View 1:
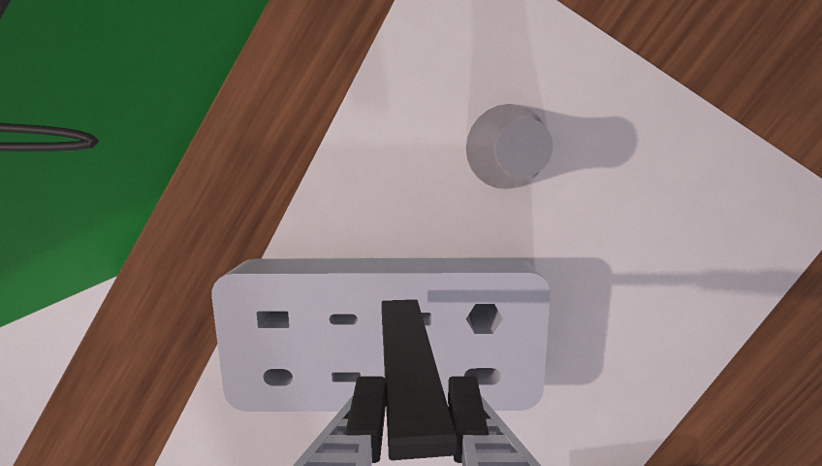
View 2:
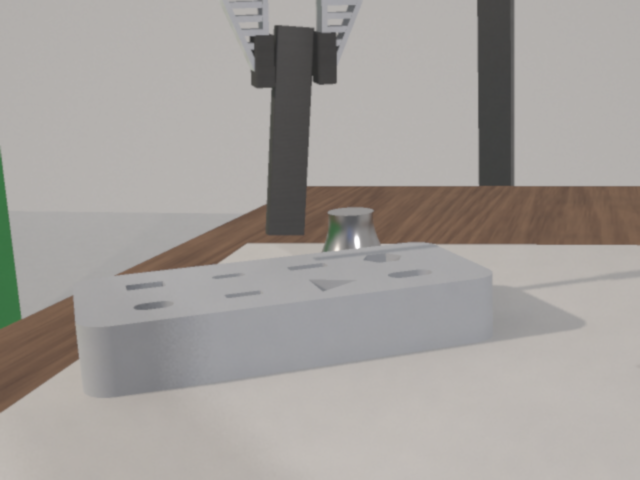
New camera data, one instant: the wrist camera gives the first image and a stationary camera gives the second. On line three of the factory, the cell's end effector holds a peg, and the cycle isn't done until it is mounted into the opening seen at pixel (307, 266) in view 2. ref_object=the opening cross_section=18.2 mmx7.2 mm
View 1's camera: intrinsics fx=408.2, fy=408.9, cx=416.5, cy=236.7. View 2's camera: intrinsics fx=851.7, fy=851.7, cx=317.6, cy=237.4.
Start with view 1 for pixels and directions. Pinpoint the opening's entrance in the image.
[413, 319]
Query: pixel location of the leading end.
[399, 306]
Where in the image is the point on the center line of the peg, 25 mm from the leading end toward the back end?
[403, 329]
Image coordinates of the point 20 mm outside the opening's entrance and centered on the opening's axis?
[413, 336]
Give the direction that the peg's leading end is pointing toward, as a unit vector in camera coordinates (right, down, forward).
[-0.10, -0.22, 0.97]
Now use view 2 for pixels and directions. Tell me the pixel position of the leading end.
[284, 234]
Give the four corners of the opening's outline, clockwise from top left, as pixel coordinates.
[286, 267], [324, 262], [328, 266], [290, 270]
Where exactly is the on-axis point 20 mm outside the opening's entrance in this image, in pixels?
[305, 223]
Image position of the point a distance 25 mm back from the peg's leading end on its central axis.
[287, 180]
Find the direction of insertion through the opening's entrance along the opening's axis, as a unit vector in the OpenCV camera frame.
[0.05, 0.98, 0.20]
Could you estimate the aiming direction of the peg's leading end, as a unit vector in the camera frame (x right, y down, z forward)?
[-0.05, 0.98, 0.17]
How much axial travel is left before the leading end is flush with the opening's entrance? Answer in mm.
14 mm
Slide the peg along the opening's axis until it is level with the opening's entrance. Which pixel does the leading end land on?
[286, 262]
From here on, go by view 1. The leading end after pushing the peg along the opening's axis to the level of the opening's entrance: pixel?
[400, 296]
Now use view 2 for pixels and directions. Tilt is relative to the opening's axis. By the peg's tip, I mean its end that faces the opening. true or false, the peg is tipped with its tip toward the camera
true
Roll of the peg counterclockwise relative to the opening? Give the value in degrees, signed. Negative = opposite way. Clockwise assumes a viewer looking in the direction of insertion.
-0.3
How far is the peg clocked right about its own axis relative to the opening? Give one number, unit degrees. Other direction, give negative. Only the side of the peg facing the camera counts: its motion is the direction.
-0.3
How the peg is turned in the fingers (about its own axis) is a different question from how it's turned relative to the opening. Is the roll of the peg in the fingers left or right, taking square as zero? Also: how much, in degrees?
0.0°
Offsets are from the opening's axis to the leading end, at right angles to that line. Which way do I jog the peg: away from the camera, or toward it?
toward
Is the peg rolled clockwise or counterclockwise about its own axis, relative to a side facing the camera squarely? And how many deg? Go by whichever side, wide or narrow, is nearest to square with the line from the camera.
14.8° counterclockwise
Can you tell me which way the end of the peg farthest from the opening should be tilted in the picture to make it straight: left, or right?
Left
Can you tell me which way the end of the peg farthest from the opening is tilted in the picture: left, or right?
Right
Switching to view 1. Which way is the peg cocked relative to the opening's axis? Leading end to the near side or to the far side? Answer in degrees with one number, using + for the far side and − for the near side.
+0.4
